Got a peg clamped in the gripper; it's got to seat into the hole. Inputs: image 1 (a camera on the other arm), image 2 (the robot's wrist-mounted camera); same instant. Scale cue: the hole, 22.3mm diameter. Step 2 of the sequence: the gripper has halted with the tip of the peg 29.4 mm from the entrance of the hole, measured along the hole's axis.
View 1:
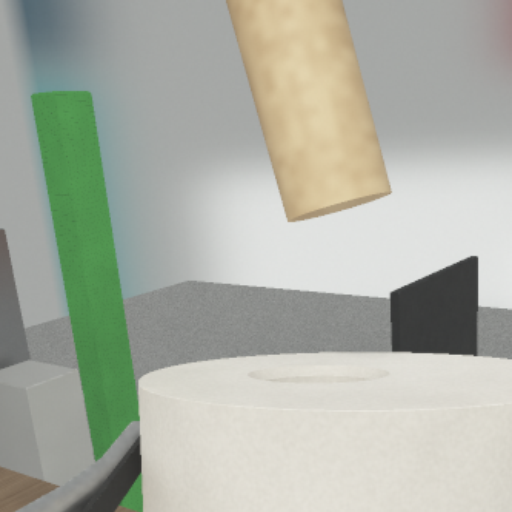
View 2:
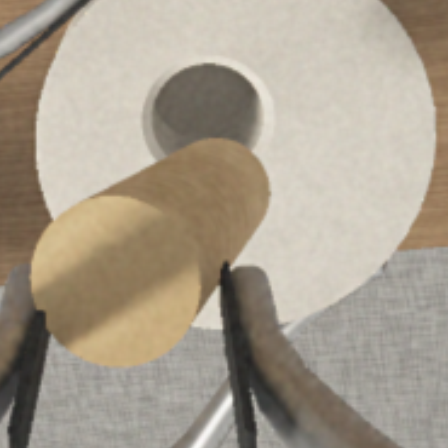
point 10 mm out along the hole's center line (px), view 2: (210, 134)
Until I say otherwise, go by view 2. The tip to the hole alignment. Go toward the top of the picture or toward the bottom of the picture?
up
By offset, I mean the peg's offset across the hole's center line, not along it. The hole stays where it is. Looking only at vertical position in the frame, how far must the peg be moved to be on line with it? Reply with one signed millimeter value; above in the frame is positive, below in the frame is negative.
+5.3 mm
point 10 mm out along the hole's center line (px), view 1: (318, 318)
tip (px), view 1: (339, 207)
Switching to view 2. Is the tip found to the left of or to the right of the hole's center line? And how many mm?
right, 0.2 mm
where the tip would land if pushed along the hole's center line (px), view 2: (208, 147)
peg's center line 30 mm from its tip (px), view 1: (292, 31)
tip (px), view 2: (216, 192)
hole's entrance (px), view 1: (318, 373)
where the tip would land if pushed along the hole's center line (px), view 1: (340, 375)
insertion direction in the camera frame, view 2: [0.02, -0.29, 0.96]
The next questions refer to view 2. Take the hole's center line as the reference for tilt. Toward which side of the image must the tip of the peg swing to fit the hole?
Left
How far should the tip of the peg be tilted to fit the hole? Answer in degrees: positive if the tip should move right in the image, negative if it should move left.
-11°
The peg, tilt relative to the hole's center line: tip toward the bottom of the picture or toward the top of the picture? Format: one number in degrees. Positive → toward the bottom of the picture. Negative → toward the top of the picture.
+10
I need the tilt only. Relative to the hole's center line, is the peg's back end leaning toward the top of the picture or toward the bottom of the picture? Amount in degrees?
up, 10°
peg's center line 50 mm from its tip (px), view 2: (162, 239)
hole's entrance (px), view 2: (208, 120)
